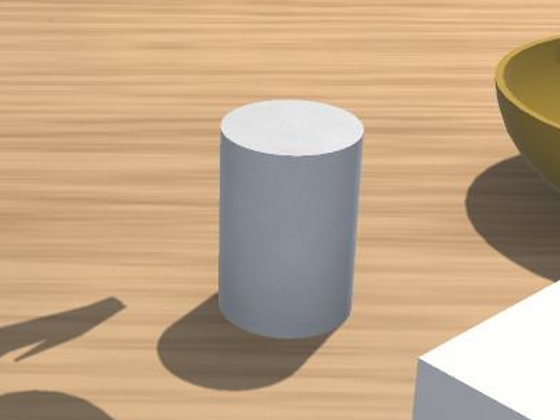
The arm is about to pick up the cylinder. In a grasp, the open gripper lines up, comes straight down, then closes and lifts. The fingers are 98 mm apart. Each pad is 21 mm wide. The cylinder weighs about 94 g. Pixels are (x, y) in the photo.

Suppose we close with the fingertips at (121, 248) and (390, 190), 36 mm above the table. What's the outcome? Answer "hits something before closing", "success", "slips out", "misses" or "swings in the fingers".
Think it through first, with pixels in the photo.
Way in: clear.
The fingers overlap it by 29 mm from their tips.
Width at the pads: 44 mm
Once gripped, the pads press on it head-on.
Weight: about 94 g
Center of mass: (288, 217), 2 mm horizontally from the middle of where it's gripped
The pads can hold that.
Answer: success
